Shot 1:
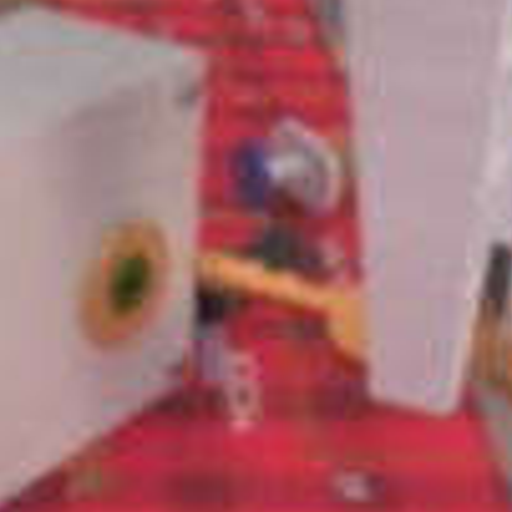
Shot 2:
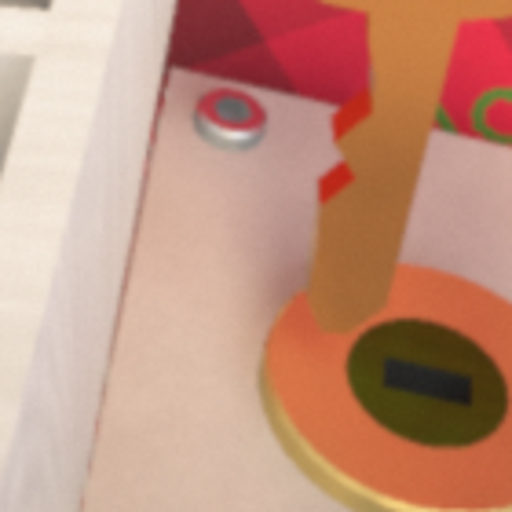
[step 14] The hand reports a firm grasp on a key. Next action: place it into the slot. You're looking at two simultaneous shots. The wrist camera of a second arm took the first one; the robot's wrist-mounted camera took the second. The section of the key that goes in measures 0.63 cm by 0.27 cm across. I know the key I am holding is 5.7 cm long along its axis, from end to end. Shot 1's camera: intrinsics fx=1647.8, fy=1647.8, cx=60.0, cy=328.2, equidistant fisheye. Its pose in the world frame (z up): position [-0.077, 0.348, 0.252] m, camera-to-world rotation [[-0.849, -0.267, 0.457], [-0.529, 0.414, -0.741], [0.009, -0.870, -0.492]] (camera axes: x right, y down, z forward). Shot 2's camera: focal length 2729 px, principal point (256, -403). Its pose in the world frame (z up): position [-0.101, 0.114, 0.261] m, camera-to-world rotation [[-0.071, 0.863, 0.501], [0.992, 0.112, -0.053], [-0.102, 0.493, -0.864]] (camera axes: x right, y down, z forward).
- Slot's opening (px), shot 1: (130, 285)
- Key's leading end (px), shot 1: (193, 263)
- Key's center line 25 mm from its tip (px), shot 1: (317, 300)
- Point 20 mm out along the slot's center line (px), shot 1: (222, 321)
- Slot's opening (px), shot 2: (427, 382)
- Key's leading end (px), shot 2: (333, 318)
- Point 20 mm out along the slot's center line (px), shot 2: (497, 183)
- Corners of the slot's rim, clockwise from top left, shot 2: (385, 356), (472, 377), (470, 407), (382, 386)
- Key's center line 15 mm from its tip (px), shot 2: (369, 166)
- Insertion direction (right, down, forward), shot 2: [-0.21, 0.84, 0.50]
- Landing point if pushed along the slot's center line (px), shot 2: (309, 391)
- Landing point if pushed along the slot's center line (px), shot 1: (159, 250)
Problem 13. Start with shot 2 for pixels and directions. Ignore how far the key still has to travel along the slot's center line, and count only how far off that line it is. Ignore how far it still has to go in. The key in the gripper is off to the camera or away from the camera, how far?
To the camera, 5.0 mm.
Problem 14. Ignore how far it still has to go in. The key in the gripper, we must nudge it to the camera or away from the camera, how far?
Away from the camera, 5.0 mm.
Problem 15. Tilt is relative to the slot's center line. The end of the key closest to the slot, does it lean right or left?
It leans right.
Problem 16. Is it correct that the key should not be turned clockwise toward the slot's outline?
No
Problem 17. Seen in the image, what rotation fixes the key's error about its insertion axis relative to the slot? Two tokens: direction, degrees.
clockwise 9
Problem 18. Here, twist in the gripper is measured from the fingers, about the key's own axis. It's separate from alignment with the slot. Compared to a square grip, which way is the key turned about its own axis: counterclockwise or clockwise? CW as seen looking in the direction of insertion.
Counterclockwise
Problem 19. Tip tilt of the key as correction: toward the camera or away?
As correction, the tip should be tilted 3° toward the camera.
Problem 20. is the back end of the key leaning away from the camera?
no
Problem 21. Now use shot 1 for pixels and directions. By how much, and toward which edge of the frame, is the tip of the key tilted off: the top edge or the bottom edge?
4° toward the bottom edge
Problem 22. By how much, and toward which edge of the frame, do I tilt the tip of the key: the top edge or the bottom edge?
4° toward the top edge
